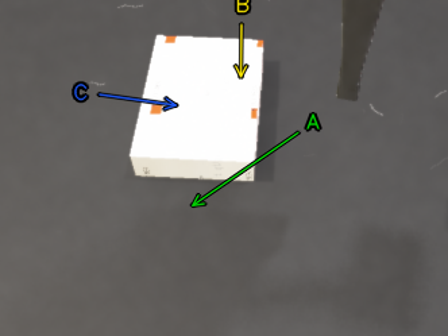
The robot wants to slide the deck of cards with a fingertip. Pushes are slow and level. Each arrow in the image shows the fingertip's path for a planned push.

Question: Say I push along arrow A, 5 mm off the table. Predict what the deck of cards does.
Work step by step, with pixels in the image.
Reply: The push goes from (298, 132) to (192, 205).
In the image, it goes mostly left.
The center of mass is at (202, 104). Projected to the push's height, it's at (203, 108).
The push's line passes below the center of mass.
Pushing left, below the center of mass, turns it clockwise.
Answer: It slides, and turns clockwise by about 25° (seen from above).
